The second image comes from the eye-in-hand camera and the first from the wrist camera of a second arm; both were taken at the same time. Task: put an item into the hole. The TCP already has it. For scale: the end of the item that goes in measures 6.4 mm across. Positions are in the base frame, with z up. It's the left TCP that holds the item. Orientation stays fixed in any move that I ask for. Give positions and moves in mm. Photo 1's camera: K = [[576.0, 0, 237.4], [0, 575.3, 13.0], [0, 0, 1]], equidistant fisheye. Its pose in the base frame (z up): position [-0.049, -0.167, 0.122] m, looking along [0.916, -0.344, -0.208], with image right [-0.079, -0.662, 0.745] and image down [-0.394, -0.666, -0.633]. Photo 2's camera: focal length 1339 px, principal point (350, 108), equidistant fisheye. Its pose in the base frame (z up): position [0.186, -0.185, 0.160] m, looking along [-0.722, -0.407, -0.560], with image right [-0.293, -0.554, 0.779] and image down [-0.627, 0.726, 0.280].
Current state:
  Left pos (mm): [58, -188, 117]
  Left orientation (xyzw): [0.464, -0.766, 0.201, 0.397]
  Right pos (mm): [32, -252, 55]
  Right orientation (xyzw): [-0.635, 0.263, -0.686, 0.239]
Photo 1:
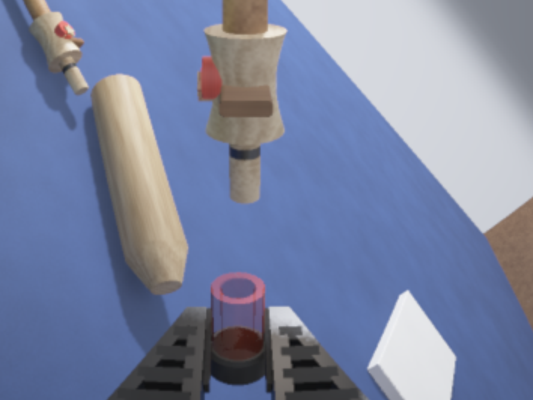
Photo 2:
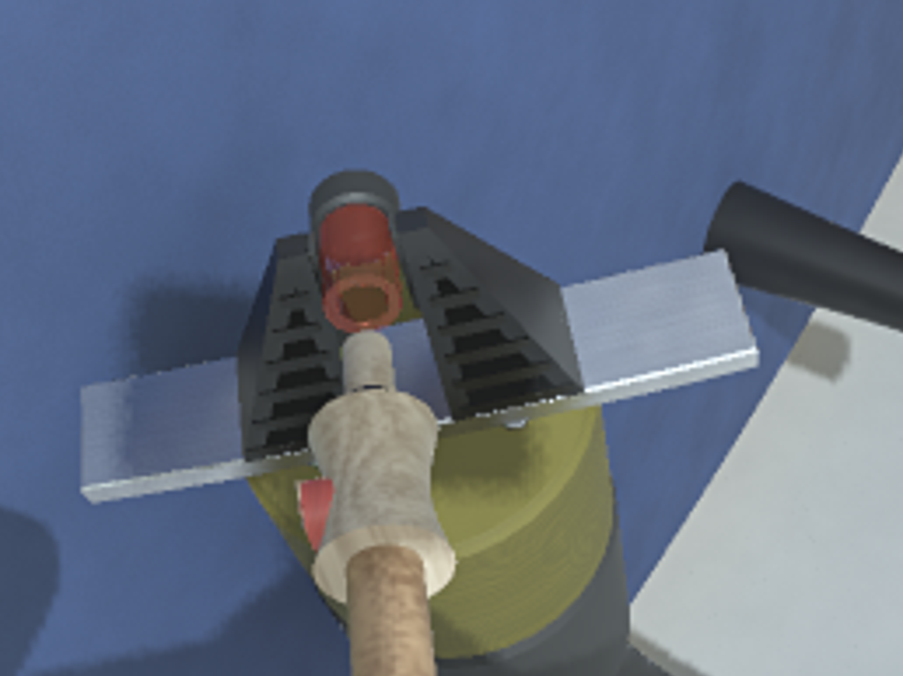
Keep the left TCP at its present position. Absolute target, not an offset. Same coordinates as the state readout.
[58, -188, 117]

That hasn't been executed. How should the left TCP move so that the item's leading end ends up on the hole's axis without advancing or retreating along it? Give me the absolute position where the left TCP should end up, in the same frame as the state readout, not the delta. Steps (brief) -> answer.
Now at [58, -188, 117]
Move by [-8, 3, 0]
x: 58 - 8 = 50
y: -188 + 3 = -185
z: 117 + 0 = 117
So: [50, -185, 117]
